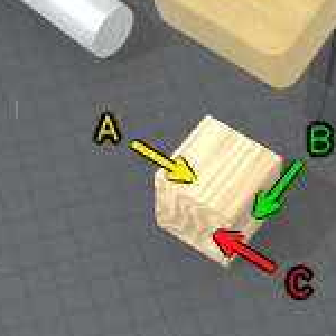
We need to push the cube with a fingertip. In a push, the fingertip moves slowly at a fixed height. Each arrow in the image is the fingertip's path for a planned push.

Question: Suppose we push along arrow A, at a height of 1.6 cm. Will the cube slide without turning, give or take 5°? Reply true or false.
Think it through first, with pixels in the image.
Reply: The push goes from (134, 144) to (189, 177).
In the image, it goes mostly right.
The center of mass is at (217, 192).
The push's line passes through the center of mass.
Pushing right, through the center of mass, slides it with almost no turn.
Answer: true
